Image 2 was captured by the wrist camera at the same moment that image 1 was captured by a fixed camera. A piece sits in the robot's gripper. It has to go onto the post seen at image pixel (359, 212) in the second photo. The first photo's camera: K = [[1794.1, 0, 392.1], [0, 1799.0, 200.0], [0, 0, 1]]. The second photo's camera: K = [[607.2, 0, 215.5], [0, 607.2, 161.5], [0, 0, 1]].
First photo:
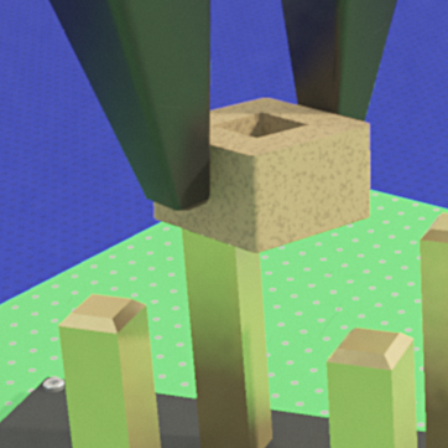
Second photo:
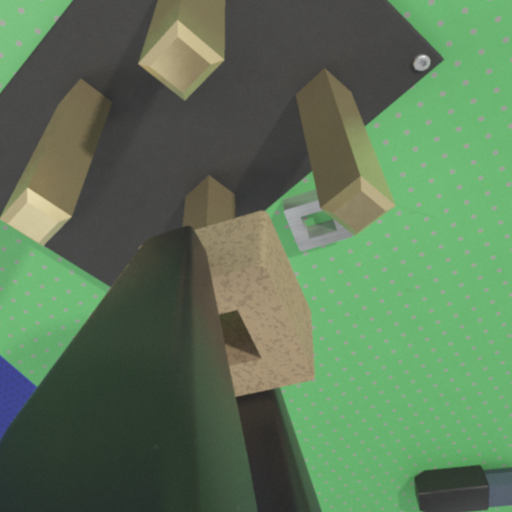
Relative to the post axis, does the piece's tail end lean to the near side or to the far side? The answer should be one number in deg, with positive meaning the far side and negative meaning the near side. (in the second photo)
-5
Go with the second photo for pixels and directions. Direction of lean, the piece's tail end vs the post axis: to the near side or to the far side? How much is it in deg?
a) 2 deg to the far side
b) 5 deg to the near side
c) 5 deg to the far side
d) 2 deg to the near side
b
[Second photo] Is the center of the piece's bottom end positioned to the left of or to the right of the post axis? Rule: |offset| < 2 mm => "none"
Left
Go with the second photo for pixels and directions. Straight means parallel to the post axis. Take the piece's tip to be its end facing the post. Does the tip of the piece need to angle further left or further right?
Further left
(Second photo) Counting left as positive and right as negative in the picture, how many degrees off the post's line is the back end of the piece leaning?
4°
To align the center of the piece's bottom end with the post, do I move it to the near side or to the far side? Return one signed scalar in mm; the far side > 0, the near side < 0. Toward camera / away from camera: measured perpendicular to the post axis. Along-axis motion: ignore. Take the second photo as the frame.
-3.5
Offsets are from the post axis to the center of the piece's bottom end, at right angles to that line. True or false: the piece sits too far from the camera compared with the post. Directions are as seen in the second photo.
True
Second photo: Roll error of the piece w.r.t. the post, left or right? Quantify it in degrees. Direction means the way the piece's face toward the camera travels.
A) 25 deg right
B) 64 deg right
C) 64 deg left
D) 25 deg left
A
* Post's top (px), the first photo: [369, 340]
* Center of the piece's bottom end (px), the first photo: [262, 218]
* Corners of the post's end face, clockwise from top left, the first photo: [355, 327], [399, 332], [384, 354], [339, 348]
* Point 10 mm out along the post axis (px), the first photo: [367, 292]
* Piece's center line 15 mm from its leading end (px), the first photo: [260, 145]
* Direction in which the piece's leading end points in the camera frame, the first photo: [0.00, 0.95, 0.30]
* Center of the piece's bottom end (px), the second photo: [226, 281]
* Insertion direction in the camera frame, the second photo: [0.02, -0.53, 0.84]
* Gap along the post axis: 14.5 mm
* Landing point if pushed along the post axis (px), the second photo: [226, 240]
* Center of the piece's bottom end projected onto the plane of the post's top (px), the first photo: [266, 284]
